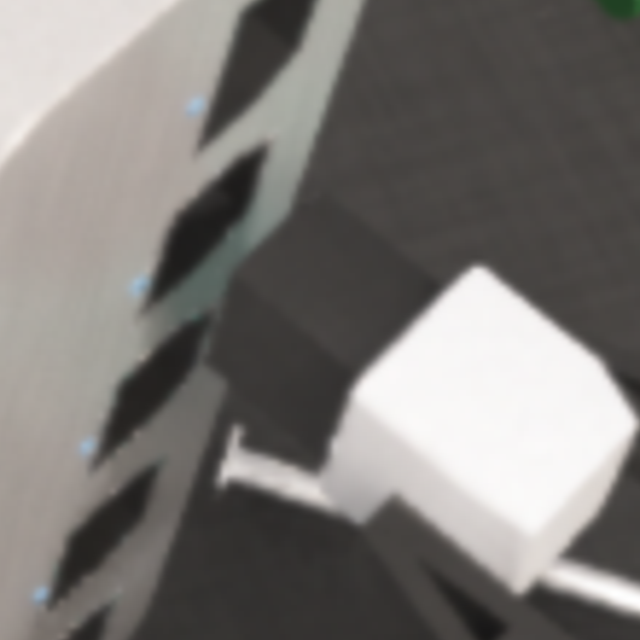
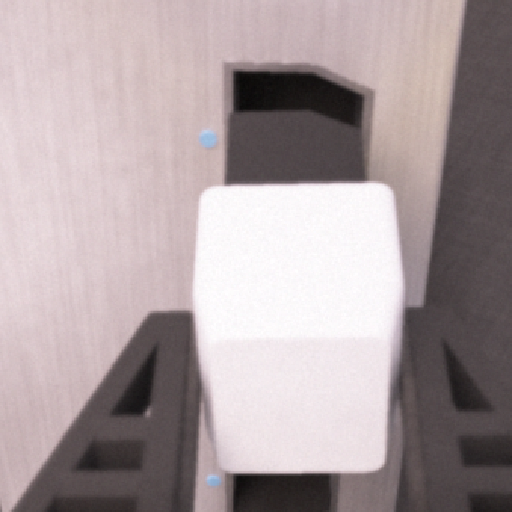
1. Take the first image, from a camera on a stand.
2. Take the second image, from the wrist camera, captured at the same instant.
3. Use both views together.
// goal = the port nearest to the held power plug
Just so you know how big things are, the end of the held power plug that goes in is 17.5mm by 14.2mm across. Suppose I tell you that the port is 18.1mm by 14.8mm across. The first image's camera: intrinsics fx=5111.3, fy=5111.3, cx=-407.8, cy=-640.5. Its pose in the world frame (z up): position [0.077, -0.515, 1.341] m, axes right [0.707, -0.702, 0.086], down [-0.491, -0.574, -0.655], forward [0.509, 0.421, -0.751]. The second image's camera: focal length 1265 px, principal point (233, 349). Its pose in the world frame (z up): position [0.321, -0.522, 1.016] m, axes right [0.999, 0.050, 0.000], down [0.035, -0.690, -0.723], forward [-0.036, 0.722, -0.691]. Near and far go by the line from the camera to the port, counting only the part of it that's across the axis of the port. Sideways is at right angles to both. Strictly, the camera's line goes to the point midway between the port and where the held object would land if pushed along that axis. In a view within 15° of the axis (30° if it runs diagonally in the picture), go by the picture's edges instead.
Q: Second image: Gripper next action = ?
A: Twist the held power plug 3° clockwise, as seen from its rear end. Then push it straight in.

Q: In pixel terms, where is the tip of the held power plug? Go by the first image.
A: (264, 269)

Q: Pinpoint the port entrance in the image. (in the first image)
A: (207, 220)

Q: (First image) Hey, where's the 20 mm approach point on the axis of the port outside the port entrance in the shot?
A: (371, 360)

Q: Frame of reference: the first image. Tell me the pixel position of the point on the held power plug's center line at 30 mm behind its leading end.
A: (519, 478)

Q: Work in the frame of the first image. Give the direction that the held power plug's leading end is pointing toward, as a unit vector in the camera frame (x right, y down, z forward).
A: [-0.72, -0.56, 0.41]

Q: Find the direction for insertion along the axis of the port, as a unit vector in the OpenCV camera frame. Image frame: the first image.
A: [-0.70, -0.57, 0.42]

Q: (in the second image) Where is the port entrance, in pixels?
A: (296, 140)

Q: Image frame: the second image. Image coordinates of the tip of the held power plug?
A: (296, 176)

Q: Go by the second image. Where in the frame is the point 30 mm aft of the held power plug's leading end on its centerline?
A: (299, 365)

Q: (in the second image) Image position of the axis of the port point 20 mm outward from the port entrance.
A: (293, 250)

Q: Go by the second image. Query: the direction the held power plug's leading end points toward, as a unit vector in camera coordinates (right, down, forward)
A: [0.03, -0.69, 0.72]

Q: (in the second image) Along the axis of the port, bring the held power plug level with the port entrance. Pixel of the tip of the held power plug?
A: (297, 140)

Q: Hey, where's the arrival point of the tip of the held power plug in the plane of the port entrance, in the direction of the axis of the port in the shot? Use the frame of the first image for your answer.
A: (208, 220)

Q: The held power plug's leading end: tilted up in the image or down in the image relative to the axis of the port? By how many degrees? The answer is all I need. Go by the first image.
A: Down, 1°

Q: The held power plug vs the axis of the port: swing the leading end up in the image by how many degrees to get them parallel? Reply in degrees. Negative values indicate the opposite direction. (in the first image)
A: +1
